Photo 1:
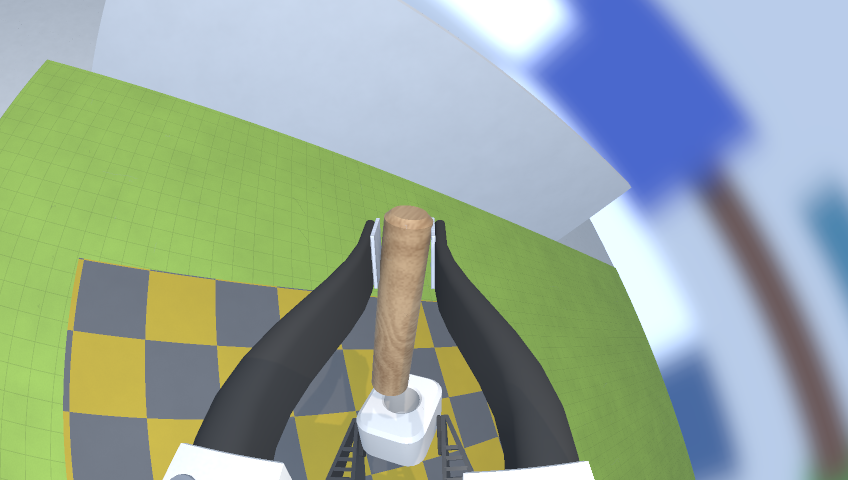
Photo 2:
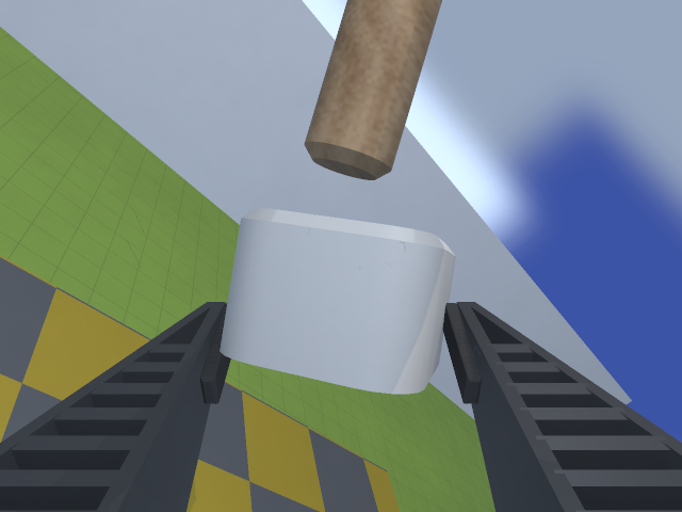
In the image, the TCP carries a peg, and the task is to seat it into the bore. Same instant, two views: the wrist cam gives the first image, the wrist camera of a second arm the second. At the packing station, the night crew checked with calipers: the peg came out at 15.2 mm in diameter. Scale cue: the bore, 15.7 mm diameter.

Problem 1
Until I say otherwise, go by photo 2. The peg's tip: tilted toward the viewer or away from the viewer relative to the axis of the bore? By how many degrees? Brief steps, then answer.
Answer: Tip at (344, 169)
20 mm back along its center line: (378, 54)
If it were straight, that would be at (363, 50)
The difference has a component of 0.2 px away from the viewer
At about 2.35 px/mm, that's 0.2 / 2.35 = 0.1 mm
Its tail end leans asin(0.1 / 20) = 0° that way
Final answer: 0°
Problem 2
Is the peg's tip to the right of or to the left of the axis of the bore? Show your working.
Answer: Tip at (344, 169), bore at (362, 230)
Gap along the axis ≈ 9.4 mm
Pushed straight in, it lands at (335, 225)
Its miss has a component of 27.6 px to the left
Scale that way ≈ 5.97 px/mm
Offset = 27.6 / 5.97 = 4.6 mm
Final answer: Left
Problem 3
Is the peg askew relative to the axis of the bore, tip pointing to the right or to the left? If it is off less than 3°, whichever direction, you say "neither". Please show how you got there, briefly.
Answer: Tip at (344, 169)
20 mm back along its center line: (378, 54)
If it were straight, that would be at (363, 50)
The difference has a component of 15.9 px to the right
At about 5.99 px/mm, that's 15.9 / 5.99 = 2.7 mm
Its tail end leans asin(2.7 / 20) = 8° that way, so its tip points to the left
Final answer: Left
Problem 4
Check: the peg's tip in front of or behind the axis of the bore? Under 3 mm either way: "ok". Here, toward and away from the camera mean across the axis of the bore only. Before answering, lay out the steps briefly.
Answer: Photo 2: tip at (344, 169), bore at (362, 230)
Photo 1: tip at (389, 385), bore at (401, 398)
Let g be the gap along the axis, d the offset away from photo 2's camera, and s the offset to the right in photo 2
s ≈ -4.6 mm
In photo 2 it looks 9.5 mm out along the axis: 1.0 g - 0.06 d = 9.5
In photo 1 it looks 5.8 mm out along the axis: 0.63 g + 0.76 d - 0.12 s = 5.8
Solving: g = 9.4 mm, d = -0.9 mm
Final answer: ok
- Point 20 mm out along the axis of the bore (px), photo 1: (399, 367)
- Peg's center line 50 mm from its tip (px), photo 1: (400, 288)
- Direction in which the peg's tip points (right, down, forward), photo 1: [-0.13, 0.88, 0.46]
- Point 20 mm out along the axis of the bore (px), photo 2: (381, 112)
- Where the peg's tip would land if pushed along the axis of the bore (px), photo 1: (390, 399)
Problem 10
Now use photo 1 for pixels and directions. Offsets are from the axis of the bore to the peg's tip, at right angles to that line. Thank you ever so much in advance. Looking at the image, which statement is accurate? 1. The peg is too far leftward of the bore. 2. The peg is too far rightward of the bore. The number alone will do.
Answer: 1
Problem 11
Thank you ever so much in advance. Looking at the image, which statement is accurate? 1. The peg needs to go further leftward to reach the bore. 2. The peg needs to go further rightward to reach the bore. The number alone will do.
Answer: 2
